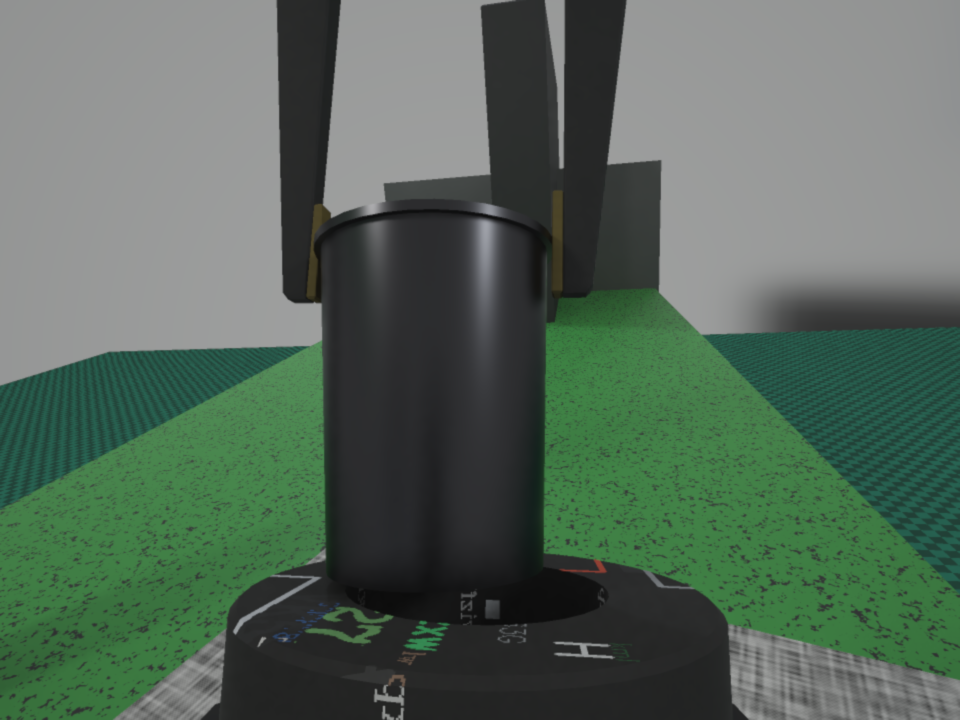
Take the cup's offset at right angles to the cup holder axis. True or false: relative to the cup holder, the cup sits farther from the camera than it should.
True
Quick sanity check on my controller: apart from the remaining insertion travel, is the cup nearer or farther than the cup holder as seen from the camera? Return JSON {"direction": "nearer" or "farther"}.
{"direction": "farther"}
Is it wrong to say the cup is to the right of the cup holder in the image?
Yes
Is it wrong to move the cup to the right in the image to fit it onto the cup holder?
No
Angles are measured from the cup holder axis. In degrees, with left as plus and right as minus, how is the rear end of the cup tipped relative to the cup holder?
+1.8°
